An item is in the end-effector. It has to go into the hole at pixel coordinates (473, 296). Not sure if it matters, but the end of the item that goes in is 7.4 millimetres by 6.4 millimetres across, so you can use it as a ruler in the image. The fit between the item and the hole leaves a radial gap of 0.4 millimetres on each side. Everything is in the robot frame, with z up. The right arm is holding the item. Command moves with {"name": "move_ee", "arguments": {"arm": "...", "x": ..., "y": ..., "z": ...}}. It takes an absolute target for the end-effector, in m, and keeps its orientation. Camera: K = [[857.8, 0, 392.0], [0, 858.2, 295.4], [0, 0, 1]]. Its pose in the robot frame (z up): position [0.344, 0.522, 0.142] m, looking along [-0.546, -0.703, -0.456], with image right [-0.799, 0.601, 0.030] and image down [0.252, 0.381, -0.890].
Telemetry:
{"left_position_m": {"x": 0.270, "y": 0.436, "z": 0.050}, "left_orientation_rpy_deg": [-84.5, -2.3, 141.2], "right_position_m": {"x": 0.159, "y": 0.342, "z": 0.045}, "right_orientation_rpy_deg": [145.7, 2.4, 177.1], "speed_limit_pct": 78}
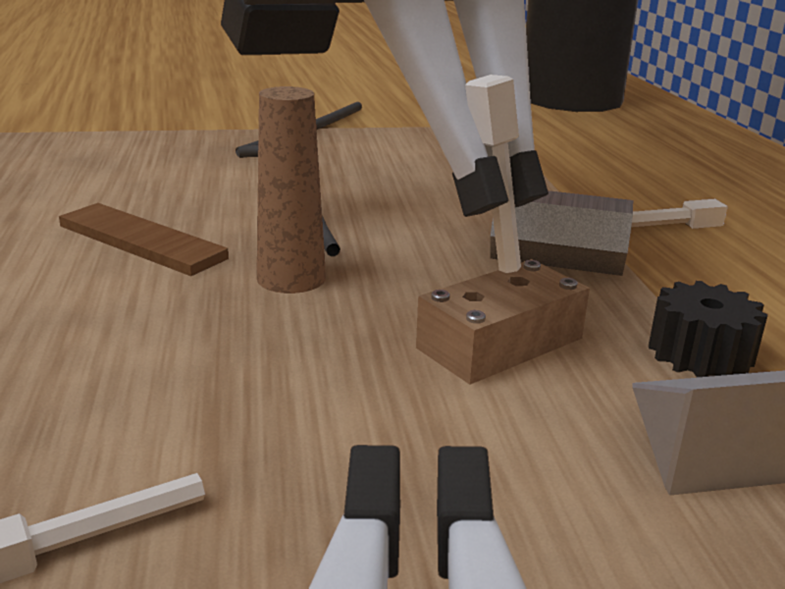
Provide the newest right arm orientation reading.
[145.7, 2.4, 177.1]
